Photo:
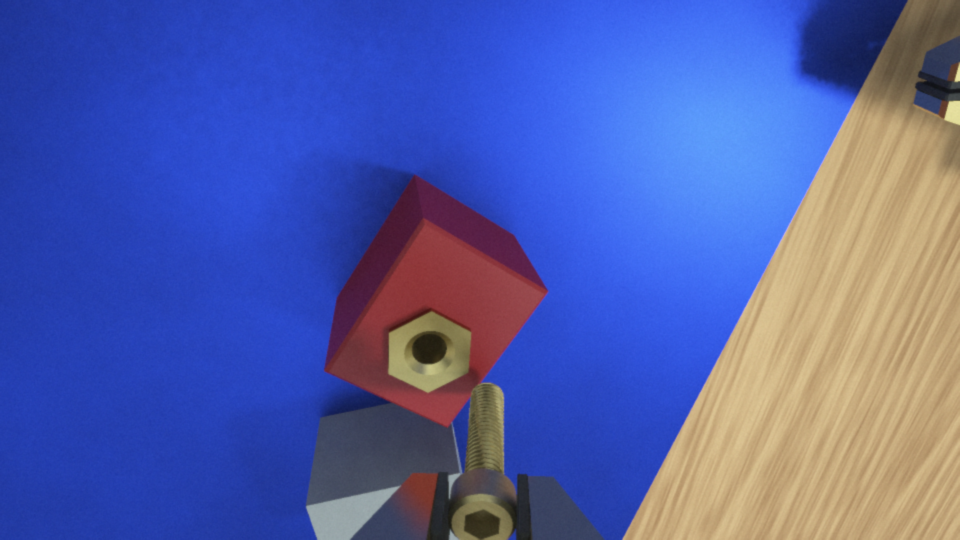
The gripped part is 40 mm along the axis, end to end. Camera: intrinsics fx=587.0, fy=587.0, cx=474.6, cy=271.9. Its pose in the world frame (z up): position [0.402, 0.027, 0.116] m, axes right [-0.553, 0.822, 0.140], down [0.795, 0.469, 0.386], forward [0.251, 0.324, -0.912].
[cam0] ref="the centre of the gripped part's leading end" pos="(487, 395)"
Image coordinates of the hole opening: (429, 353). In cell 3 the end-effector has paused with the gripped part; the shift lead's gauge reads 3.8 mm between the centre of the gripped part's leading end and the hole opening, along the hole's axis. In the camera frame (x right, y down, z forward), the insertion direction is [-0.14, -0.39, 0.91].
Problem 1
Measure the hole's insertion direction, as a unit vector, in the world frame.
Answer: [0.00, 0.00, -1.00]
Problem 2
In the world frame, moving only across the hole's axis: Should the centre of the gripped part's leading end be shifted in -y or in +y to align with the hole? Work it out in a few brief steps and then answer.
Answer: Move right ≈ -11.2 mm, along [-0.69, 0.73, 0.00]
Move away from the camera ≈ -12.5 mm, along [0.73, 0.69, 0.00]
y: -11.2 × 0.73 + -12.5 × 0.69 = -16.8 mm
Final answer: -y
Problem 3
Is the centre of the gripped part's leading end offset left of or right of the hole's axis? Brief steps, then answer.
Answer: Tip at (487, 395), hole at (429, 353)
Gap along the axis ≈ 3.8 mm
Pushed straight in, it lands at (484, 386)
Its miss has a component of 46.9 px right
Scale that way ≈ 4.18 px/mm
Offset = 46.9 / 4.18 = 11.2 mm
Final answer: right
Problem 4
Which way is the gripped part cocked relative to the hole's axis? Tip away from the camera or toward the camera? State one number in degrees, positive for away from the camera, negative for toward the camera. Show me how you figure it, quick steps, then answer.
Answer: If it were straight, the gripped part would be seen about 36° from end-on
It's seen about 35° from end-on
Its tail end leans 36 - 35 = 1° toward the camera, so its tip points away from the camera
Final answer: 1
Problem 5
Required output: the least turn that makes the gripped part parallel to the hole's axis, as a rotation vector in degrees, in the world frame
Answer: [-9, -6, 0]
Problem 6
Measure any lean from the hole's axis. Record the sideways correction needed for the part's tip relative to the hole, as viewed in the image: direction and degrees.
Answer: Left, 10°
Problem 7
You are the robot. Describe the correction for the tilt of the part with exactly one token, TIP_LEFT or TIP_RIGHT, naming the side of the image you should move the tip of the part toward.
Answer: TIP_LEFT
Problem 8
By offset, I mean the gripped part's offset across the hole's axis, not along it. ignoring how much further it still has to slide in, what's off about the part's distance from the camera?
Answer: it's too far
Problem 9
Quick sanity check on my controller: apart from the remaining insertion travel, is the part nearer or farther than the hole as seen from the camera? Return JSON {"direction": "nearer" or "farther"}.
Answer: {"direction": "farther"}
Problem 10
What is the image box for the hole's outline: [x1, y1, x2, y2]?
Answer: [412, 337, 447, 368]
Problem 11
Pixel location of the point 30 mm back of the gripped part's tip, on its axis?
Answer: (483, 485)
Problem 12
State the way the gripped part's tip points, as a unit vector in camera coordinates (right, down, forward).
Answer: [0.04, -0.38, 0.92]
